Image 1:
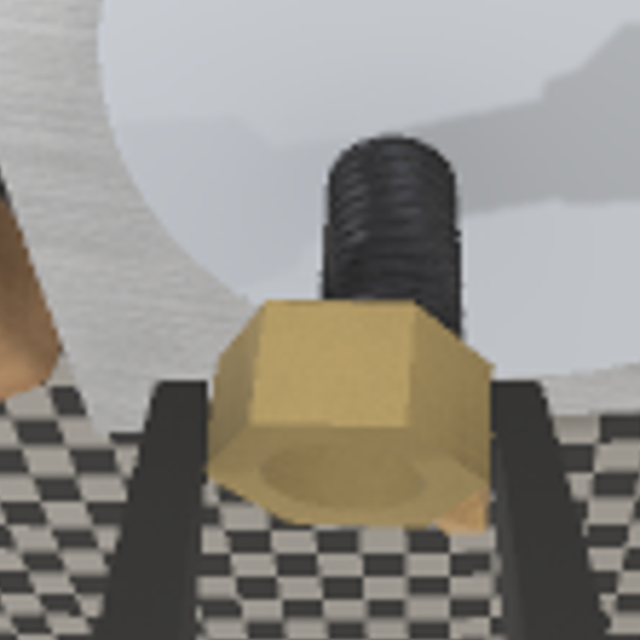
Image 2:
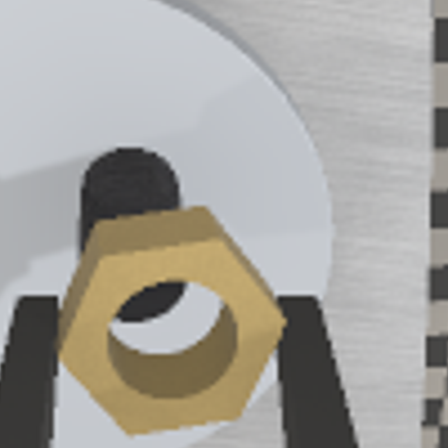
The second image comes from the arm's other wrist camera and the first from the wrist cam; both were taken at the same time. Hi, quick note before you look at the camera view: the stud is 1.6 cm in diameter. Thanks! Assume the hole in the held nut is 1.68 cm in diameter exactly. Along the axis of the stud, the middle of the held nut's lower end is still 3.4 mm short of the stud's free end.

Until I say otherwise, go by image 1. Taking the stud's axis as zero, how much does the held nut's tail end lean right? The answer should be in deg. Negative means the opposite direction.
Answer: -4
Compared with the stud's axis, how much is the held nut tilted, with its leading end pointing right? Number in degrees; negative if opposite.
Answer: 4
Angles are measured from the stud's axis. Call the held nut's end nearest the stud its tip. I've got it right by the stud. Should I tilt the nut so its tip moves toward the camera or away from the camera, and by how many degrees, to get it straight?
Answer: Tip away from the camera, 13°
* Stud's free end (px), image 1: [391, 342]
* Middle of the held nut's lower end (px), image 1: [354, 361]
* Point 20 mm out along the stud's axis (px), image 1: [389, 495]
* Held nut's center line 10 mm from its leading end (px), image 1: [345, 447]
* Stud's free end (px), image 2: [133, 280]
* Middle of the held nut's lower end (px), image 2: [162, 299]
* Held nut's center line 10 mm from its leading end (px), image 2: [170, 329]
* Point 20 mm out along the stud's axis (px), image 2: [136, 372]
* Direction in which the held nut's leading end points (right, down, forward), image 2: [-0.08, -0.29, 0.95]
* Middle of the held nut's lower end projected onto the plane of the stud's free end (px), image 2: [161, 285]
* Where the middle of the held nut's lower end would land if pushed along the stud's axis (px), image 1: [354, 336]
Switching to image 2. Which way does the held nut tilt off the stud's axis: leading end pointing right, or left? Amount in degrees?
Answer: Left, 4°
